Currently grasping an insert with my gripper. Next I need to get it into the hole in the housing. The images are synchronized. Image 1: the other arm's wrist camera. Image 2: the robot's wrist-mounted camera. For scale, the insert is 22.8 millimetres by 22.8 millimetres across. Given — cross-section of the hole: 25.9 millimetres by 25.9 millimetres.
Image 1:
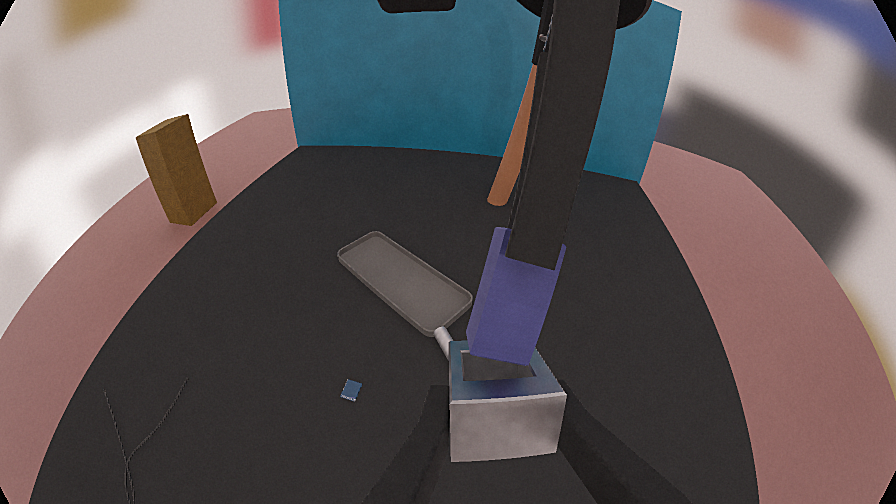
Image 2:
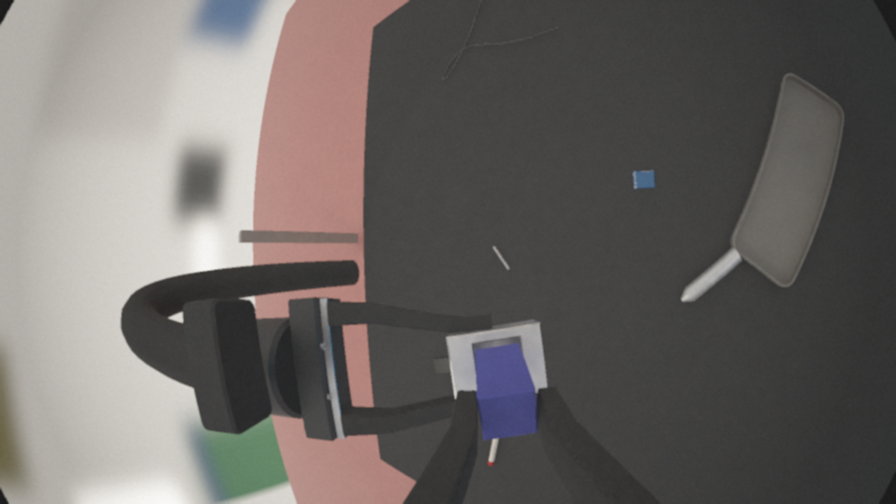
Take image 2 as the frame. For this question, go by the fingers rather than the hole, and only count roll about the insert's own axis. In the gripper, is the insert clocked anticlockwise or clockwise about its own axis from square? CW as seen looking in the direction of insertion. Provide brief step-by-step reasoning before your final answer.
Across its tip, its midline runs from (479, 367) to (519, 361)
Square in the fingers, that would run from (479, 365) to (519, 364)
So it's rolled about 9° anticlockwise
So: Anticlockwise
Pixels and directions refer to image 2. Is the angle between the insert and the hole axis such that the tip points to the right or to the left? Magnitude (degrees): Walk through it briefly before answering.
Tip at (499, 364)
30 mm back along its center line: (504, 395)
If it were straight, that would be at (502, 378)
The difference has a component of 3.5 px to the right
At about 2.27 px/mm, that's 3.5 / 2.27 = 1.5 mm
Its rear end leans asin(1.5 / 30) = 3° that way, so its tip points to the left
So: Left, 3°
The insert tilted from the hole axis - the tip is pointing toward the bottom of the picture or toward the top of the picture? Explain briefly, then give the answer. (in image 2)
Tip at (499, 364)
30 mm back along its center line: (504, 395)
If it were straight, that would be at (502, 378)
The difference has a component of 17.2 px toward the bottom of the picture
At about 2.14 px/mm, that's 17.2 / 2.14 = 8.0 mm
Its rear end leans asin(8.0 / 30) = 15° that way, so its tip points toward the top of the picture
So: Up
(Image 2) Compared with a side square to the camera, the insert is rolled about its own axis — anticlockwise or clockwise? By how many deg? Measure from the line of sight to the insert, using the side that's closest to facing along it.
Clockwise, 3°
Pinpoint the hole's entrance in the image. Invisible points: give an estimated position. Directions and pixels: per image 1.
(495, 362)
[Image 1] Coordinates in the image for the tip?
(494, 349)
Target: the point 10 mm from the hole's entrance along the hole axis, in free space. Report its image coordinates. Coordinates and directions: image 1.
(496, 340)
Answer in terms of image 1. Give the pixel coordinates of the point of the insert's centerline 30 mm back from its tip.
(516, 277)
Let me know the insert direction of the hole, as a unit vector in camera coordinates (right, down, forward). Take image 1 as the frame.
[0.02, 0.99, 0.13]
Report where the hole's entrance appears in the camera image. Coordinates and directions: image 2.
(499, 363)
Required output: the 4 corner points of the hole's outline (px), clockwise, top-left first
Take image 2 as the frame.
(472, 344), (519, 336), (525, 381), (479, 388)
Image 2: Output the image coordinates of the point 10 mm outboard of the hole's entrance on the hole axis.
(500, 367)
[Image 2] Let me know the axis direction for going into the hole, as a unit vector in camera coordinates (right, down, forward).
[0.14, 0.14, 0.98]
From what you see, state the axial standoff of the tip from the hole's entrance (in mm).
6.3 mm
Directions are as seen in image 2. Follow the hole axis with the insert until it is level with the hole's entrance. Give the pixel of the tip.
(498, 362)
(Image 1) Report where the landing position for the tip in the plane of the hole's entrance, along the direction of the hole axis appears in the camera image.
(494, 363)
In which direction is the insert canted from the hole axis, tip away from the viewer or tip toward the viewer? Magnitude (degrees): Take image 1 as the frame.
Toward, 3°
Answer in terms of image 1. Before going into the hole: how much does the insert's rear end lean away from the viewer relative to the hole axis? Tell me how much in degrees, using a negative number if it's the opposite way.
3
